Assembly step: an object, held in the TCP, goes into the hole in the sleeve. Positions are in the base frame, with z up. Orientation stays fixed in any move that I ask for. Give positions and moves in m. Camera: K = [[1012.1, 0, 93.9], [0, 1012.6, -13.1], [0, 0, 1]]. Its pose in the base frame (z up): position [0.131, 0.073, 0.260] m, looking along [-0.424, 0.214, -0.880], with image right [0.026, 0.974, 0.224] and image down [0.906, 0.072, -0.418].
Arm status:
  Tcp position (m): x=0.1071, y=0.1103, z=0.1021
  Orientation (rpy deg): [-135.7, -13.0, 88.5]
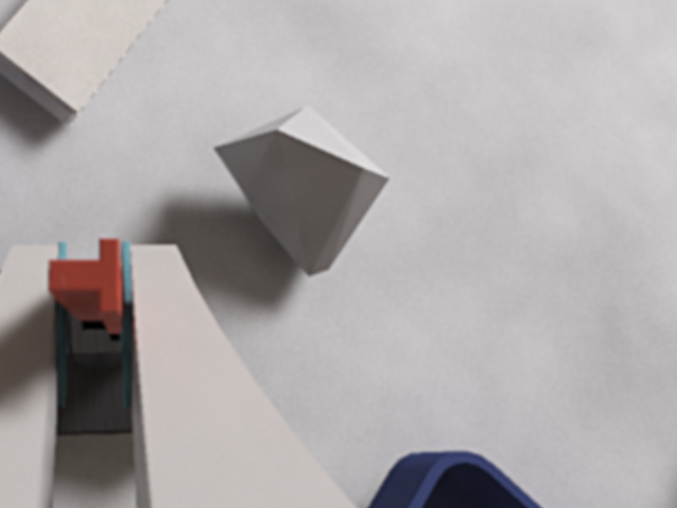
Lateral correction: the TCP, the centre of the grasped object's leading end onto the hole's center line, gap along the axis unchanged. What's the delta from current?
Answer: x=-0.0013, y=0.0008, z=0.0002
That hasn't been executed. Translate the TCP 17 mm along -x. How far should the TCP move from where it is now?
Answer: x=-0.0170, y=0.0000, z=0.0000
